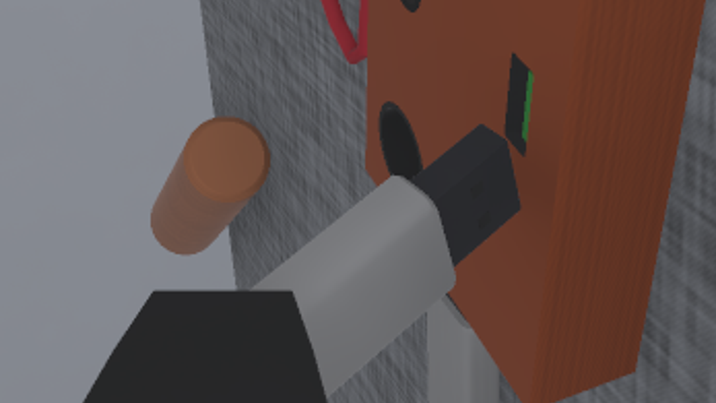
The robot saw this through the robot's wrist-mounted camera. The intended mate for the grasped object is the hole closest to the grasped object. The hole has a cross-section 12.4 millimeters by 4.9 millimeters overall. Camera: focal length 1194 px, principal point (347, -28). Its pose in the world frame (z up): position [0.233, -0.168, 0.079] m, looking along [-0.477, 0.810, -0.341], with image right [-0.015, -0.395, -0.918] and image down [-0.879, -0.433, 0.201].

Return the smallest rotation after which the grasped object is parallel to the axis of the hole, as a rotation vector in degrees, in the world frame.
[-14, 16, 0]
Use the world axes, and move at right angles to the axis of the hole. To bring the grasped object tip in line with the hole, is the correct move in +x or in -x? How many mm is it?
+x, 6 mm
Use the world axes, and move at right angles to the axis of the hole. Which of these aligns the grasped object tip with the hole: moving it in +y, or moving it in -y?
+y
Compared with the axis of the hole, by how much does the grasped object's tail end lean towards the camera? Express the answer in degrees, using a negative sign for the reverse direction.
1
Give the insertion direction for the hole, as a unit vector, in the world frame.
[0.00, 0.00, -1.00]
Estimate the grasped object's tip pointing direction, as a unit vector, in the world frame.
[0.27, 0.25, -0.93]
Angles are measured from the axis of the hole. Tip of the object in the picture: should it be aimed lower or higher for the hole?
lower
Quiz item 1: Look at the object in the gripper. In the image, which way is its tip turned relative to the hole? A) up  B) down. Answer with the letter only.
A
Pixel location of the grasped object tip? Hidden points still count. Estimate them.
(502, 166)
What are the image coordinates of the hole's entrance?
(518, 105)
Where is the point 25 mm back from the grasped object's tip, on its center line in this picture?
(339, 302)
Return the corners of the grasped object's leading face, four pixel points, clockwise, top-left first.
(480, 121), (508, 139), (523, 209), (496, 190)
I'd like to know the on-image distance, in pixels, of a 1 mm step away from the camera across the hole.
3.8
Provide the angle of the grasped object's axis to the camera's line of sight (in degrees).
67°
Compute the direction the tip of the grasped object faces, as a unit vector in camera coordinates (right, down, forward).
[0.75, -0.53, 0.39]
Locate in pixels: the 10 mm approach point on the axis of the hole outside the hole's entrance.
(442, 126)
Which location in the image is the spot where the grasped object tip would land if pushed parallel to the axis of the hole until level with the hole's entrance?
(528, 158)
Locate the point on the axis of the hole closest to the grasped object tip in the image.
(492, 112)
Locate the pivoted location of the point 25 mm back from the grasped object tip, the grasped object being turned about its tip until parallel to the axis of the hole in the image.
(302, 224)
